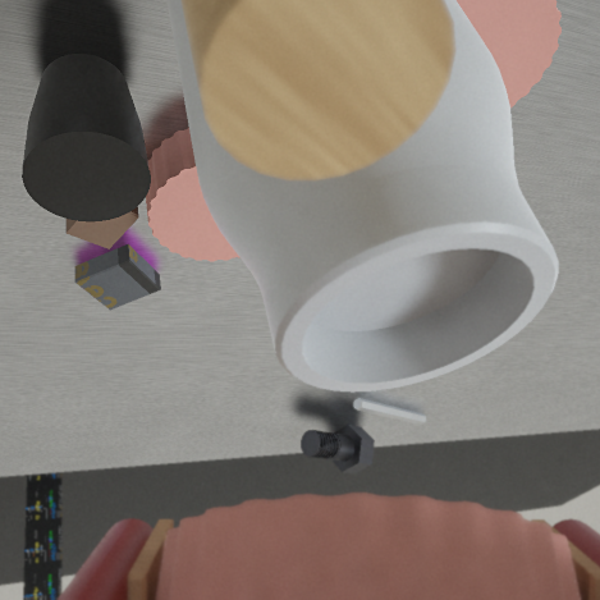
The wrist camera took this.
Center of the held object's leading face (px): [361, 556]
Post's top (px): [417, 325]
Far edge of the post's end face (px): [425, 380]
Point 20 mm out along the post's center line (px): [460, 437]
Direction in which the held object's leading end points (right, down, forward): [0.04, -0.81, 0.58]

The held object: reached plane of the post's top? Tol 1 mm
No
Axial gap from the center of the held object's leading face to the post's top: 32.5 mm
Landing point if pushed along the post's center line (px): [308, 353]
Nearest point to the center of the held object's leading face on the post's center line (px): [493, 522]

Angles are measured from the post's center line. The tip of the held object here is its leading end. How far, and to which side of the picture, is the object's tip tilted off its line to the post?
13.7° to the right

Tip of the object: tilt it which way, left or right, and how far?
13.7° to the left

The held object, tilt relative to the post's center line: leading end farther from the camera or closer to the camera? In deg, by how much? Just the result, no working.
4.9° farther

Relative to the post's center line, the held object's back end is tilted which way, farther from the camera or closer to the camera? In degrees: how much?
4.9° closer
